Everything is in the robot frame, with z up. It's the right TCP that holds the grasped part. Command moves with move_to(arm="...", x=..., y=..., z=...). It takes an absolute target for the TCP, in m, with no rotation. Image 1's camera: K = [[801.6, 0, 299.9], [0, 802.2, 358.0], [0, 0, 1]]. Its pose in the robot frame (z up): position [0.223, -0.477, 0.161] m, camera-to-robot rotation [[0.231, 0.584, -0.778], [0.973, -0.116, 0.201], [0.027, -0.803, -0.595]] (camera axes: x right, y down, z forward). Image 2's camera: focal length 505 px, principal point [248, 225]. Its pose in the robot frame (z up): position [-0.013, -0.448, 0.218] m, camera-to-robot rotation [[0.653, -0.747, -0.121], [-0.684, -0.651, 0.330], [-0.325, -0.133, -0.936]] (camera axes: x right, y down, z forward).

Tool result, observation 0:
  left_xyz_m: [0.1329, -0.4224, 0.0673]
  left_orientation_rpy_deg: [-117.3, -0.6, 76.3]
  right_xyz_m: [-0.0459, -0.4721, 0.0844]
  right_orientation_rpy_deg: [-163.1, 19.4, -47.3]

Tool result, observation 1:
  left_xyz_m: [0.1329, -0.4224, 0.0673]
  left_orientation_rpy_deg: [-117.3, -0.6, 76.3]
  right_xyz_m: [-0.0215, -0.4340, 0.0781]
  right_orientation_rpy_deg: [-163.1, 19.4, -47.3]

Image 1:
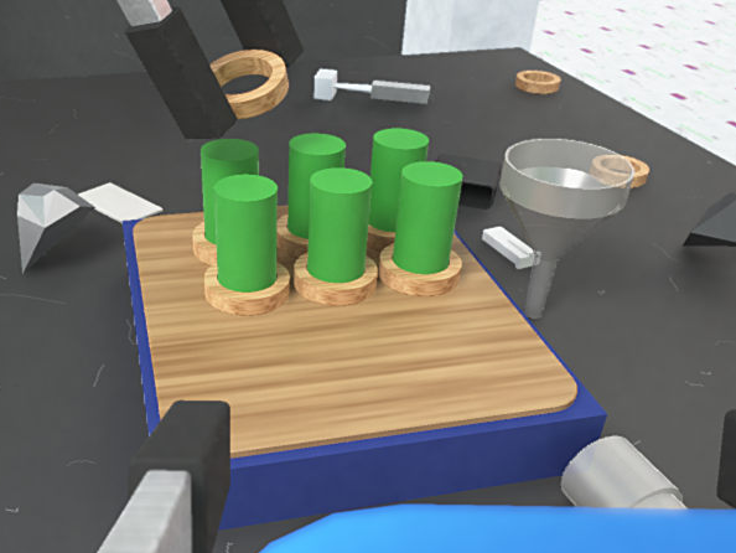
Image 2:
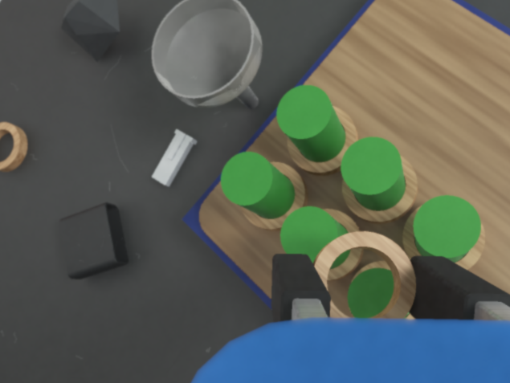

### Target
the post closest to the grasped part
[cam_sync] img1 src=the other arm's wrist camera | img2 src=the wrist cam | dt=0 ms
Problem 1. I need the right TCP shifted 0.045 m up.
move_to(arm="right", x=-0.0215, y=-0.4340, z=0.1231)

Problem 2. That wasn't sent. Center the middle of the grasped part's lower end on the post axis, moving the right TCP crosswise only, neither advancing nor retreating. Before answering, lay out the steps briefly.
Now at [-0.0215, -0.4340, 0.0781]
Move by [-0.0005, -0.0054, 0.0000]
x: -0.0215 - 0.0005 = -0.0220
y: -0.4340 - 0.0054 = -0.4394
z: 0.0781 + 0.0000 = 0.0781
=> move_to(arm="right", x=-0.0220, y=-0.4394, z=0.0781)
